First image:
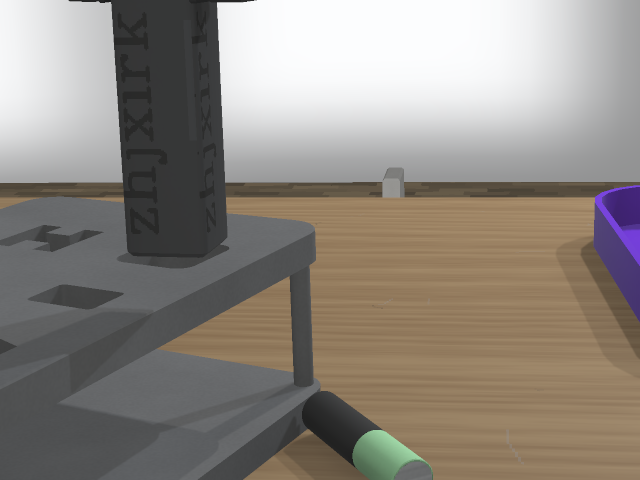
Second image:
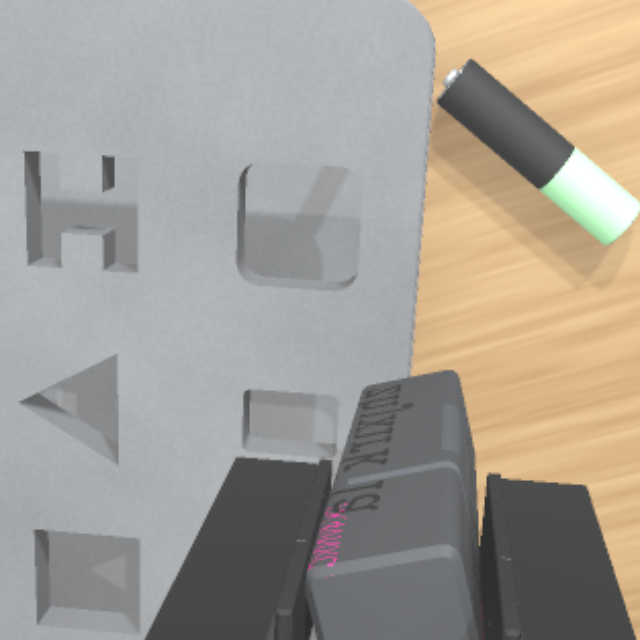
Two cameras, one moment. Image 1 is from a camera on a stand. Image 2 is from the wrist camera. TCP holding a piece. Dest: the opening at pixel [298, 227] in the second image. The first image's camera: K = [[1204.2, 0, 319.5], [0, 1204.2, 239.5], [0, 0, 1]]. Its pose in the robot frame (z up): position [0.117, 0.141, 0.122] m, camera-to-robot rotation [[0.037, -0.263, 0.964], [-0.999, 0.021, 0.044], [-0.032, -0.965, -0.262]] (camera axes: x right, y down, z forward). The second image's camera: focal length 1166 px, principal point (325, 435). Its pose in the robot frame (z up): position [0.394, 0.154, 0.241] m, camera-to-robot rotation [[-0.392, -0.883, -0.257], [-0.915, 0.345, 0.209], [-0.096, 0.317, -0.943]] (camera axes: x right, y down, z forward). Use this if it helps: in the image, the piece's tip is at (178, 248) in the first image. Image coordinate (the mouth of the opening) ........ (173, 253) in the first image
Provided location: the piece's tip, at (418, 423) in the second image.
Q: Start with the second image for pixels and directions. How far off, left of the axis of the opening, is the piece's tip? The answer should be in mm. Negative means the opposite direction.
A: -20.7

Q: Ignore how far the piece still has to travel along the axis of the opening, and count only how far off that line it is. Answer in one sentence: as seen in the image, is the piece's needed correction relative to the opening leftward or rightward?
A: Its needed correction is leftward.
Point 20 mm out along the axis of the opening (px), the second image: (282, 247)

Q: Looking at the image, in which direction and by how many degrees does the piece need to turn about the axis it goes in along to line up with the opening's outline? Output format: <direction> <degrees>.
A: clockwise 16

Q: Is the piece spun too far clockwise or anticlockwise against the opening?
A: anticlockwise

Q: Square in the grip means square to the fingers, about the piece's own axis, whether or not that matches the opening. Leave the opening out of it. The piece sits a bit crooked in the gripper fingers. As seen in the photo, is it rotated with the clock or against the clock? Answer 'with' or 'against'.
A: against

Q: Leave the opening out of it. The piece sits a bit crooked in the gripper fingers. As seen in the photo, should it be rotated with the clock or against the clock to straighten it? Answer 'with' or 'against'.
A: with
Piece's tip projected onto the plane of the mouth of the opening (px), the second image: (419, 403)

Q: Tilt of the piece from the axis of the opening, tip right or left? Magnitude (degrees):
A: Right, 1 deg
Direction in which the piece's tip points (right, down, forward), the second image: [0.11, -0.28, 0.95]
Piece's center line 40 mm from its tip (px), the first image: (167, 40)
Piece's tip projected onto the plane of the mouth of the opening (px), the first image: (182, 301)

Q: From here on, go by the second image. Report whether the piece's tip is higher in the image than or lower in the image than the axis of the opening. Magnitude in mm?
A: Lower, 29.8 mm

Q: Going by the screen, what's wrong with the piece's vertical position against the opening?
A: It's low
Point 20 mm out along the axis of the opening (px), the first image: (167, 166)
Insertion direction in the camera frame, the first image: [0.03, 0.96, 0.26]
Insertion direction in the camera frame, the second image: [0.10, -0.32, 0.94]

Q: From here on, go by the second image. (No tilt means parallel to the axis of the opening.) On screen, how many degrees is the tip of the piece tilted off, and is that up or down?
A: 2°, down

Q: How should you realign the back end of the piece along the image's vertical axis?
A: Tilt it down
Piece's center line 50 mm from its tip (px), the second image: (405, 535)
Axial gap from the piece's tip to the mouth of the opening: 11.0 mm
